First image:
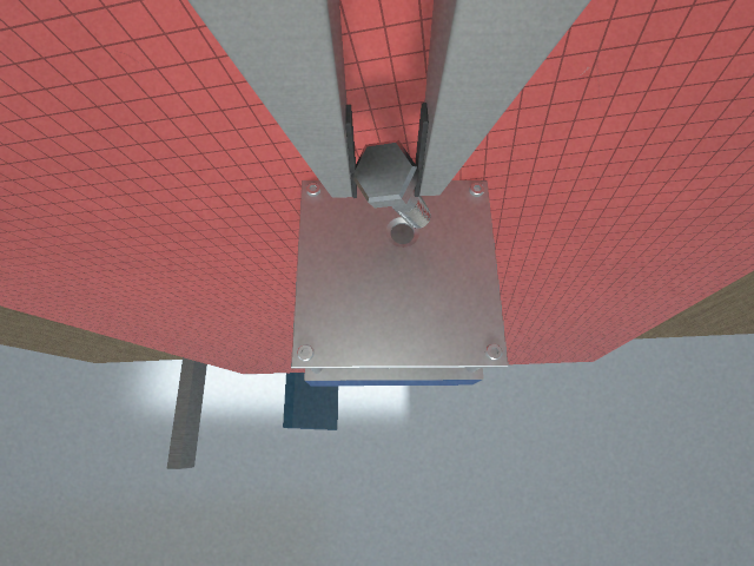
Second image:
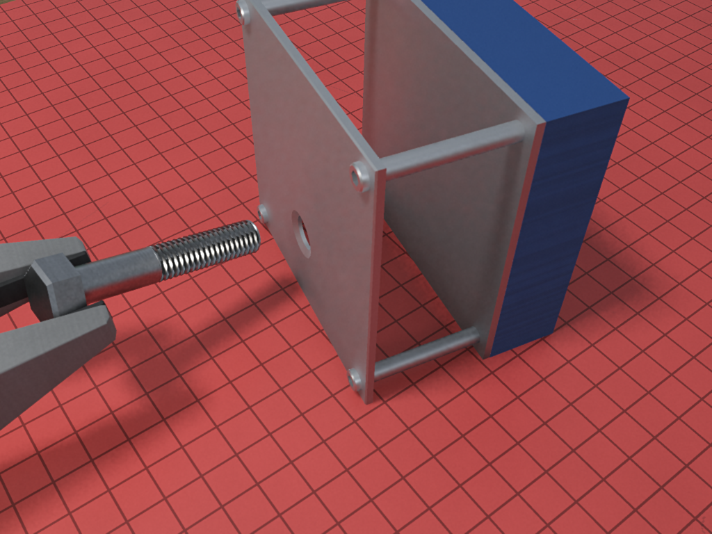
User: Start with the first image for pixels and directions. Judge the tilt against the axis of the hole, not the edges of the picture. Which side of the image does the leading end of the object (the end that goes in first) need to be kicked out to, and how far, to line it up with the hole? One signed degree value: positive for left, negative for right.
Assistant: 11.7°
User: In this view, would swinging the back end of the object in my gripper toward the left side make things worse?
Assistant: Yes
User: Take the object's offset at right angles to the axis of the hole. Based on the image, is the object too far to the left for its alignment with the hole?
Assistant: No
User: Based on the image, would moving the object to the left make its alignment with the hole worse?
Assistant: No
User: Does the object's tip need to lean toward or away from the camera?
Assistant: It needs to lean toward the camera.
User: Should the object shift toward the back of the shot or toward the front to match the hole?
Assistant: Toward the front
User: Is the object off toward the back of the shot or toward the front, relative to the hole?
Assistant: Toward the back
